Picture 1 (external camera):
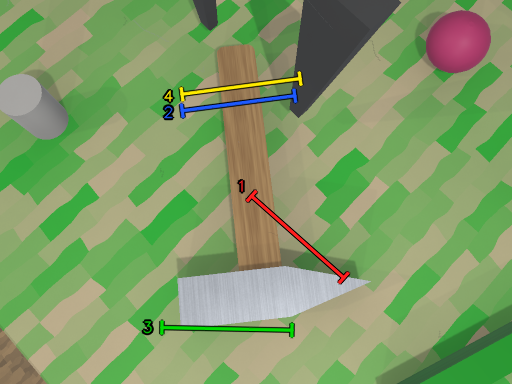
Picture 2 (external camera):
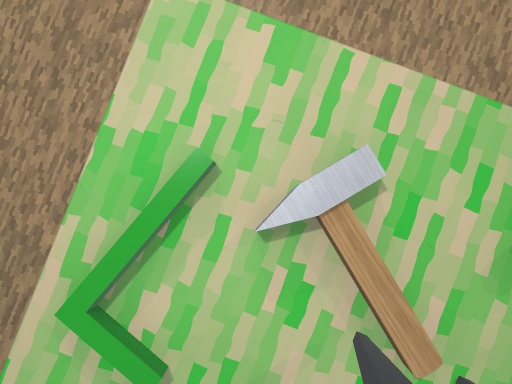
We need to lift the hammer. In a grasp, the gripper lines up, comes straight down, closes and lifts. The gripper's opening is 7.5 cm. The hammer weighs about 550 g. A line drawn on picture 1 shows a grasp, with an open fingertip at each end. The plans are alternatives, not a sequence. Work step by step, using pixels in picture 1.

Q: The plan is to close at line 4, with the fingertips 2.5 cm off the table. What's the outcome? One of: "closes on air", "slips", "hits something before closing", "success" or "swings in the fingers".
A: Open fingertips: [182, 94] and [300, 78]
Way in: clear.
Between the pads: nothing. They close 0.5 cm short of it.
Answer: closes on air

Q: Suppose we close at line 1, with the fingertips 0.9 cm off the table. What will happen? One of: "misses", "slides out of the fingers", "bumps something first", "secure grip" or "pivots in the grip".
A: Open fingertips: [251, 196] and [343, 277]
Way in: a finger hits the hammer at [348, 277].
Answer: bumps something first
